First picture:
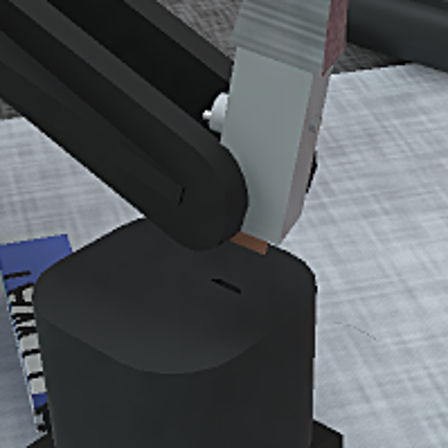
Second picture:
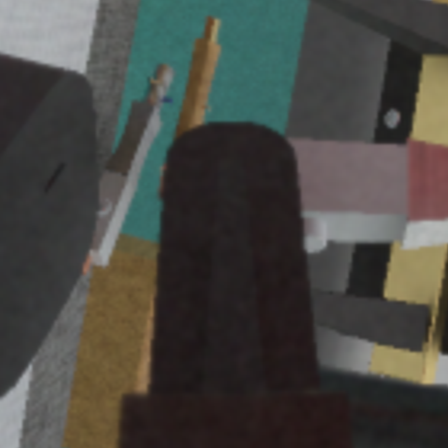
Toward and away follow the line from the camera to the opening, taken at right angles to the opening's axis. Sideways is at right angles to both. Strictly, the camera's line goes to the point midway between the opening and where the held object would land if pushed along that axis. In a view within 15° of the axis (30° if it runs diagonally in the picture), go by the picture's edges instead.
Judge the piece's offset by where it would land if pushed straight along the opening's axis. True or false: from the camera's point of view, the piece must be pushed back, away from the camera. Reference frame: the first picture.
True

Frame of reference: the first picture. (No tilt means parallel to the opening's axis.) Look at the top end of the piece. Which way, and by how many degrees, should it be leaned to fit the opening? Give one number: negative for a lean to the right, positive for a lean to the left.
+9°

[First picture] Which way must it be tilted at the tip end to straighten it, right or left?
right

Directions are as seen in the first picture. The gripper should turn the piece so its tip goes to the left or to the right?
So the tip goes to the right.

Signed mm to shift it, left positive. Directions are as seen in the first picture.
3.3 mm

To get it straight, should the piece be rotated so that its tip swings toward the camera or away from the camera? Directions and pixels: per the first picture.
Toward the camera

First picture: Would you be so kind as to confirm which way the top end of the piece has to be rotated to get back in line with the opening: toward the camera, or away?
Away

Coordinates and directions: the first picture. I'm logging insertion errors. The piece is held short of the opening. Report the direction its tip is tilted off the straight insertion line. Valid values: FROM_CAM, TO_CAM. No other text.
FROM_CAM

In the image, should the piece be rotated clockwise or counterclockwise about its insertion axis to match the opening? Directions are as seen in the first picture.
clockwise
